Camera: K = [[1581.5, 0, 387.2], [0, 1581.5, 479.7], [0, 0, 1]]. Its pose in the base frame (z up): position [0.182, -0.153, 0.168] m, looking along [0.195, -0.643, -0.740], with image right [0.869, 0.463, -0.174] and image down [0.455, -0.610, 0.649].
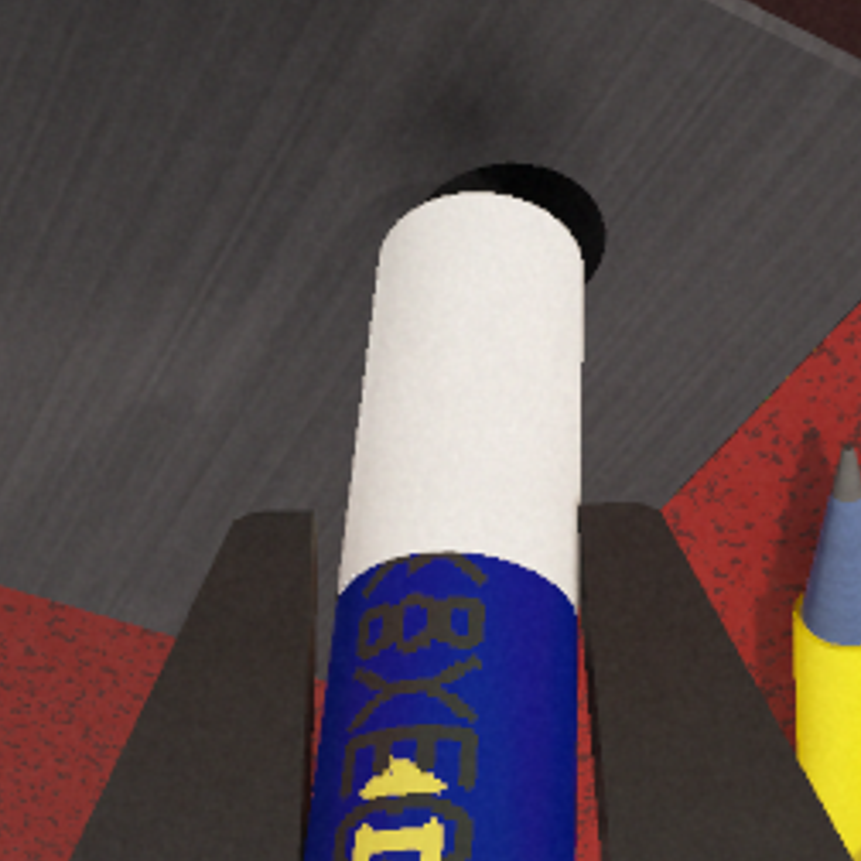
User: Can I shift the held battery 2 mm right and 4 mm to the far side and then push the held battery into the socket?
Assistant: Not yet. Tilt the held battery's rear end 6° right and 4° to the near side, pivoting on its tip. Then make that move, and push it straight in.

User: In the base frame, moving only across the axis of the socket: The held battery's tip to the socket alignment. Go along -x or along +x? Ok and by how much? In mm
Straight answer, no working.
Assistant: +x, 4 mm

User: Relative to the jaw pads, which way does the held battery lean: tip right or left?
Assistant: right

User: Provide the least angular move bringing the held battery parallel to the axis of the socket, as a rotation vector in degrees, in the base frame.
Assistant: [-7, 3, 1]

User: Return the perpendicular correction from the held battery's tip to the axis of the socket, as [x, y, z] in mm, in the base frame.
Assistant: [4.1, -2.5, -0.9]

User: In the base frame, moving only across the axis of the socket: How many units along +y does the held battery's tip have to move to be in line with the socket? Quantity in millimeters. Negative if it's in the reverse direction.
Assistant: -2

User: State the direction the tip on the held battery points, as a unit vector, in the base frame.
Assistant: [-0.16, 0.12, -0.98]
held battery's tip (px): (480, 266)
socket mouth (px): (506, 245)
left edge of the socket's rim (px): (407, 255)
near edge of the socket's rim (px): (499, 163)
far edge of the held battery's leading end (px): (488, 336)
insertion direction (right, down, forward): [-0.01, -0.73, 0.68]
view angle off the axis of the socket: 39°
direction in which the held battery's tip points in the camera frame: [0.08, -0.78, 0.62]
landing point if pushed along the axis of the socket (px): (475, 201)
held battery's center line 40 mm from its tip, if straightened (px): (519, 746)
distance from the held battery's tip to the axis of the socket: 5 mm
